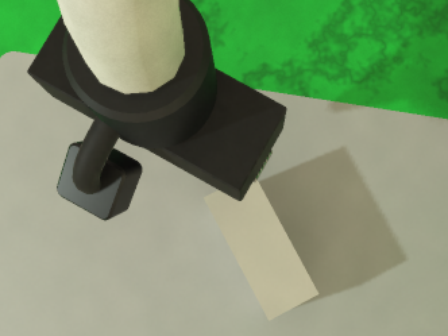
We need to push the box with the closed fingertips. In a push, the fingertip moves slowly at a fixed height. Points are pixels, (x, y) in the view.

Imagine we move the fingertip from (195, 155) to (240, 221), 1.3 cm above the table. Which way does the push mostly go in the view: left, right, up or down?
down

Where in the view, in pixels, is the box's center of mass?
(260, 247)

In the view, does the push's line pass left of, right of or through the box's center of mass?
Through it

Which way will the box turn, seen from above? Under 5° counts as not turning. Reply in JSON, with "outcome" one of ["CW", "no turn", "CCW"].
{"outcome": "no turn"}
